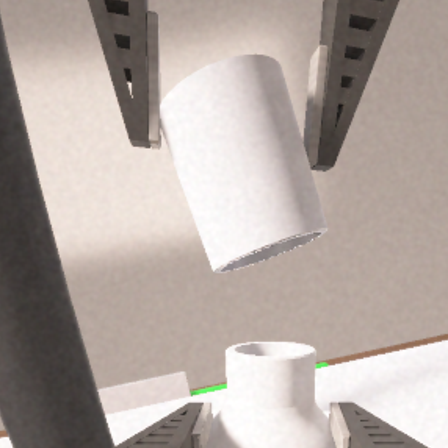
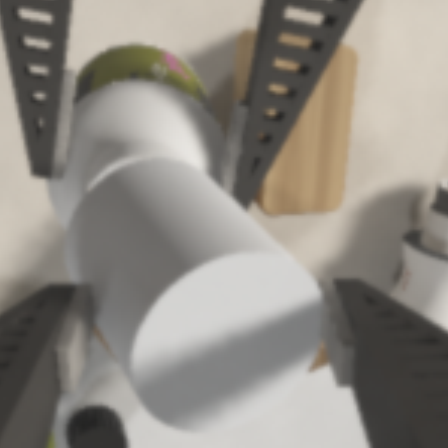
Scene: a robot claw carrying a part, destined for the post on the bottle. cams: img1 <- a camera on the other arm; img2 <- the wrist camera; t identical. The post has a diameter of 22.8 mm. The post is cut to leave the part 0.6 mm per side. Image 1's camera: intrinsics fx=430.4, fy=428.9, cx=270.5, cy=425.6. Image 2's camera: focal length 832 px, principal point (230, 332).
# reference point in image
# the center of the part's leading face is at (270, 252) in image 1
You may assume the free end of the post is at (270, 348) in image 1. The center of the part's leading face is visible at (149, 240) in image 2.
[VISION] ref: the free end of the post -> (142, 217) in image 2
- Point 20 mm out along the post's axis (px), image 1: (270, 264)
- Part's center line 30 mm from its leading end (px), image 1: (222, 106)
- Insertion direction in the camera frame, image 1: [0.00, 0.94, 0.35]
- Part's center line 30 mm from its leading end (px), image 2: (227, 341)
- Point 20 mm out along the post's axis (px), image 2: (144, 257)
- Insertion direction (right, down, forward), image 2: [-0.11, -0.44, 0.89]
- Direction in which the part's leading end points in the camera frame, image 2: [-0.41, -0.52, 0.75]
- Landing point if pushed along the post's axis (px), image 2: (146, 197)
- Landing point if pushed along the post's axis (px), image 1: (270, 351)
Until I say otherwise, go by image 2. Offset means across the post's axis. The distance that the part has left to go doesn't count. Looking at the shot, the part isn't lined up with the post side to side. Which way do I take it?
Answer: Left
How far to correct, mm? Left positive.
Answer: 0.9 mm
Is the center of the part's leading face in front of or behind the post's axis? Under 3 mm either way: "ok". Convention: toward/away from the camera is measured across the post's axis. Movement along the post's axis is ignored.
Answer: In front
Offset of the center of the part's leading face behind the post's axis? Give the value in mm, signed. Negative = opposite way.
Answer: -3.8
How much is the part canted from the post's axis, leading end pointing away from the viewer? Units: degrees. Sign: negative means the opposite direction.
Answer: -8
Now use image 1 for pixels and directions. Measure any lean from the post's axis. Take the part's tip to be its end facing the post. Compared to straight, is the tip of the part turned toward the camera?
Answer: Yes
